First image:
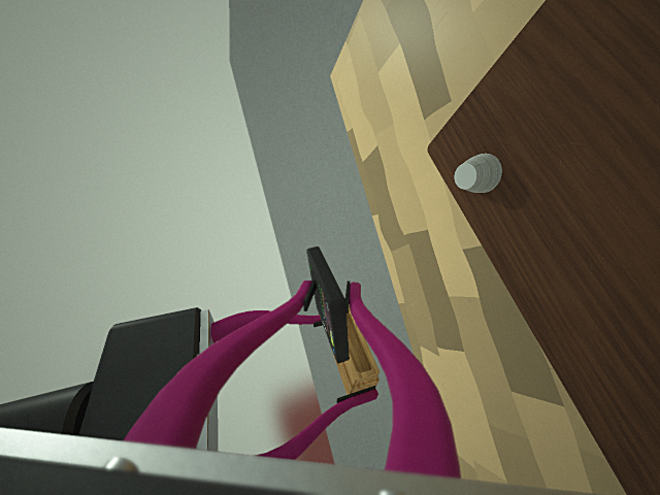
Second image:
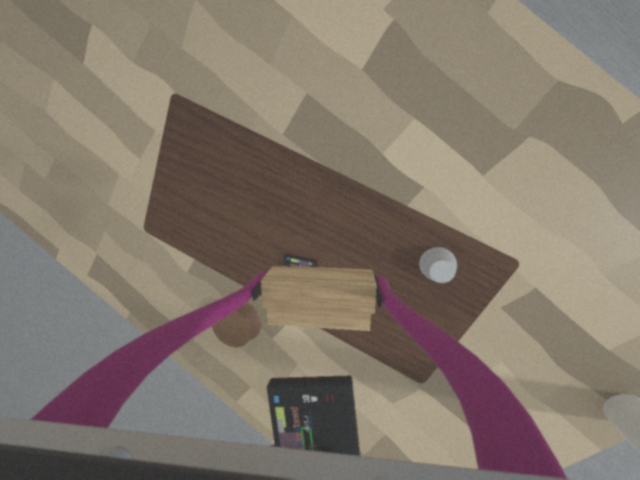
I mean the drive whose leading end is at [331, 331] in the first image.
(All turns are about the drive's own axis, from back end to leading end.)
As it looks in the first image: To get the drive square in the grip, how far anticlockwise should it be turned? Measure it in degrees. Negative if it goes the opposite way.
-24

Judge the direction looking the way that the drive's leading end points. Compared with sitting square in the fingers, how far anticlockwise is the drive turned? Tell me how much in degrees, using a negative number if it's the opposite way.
24

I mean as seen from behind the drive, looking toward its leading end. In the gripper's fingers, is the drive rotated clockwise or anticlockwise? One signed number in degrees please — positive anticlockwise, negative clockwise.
24

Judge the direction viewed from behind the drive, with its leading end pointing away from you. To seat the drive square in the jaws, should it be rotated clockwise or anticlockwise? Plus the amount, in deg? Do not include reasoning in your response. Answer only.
clockwise, 24 deg
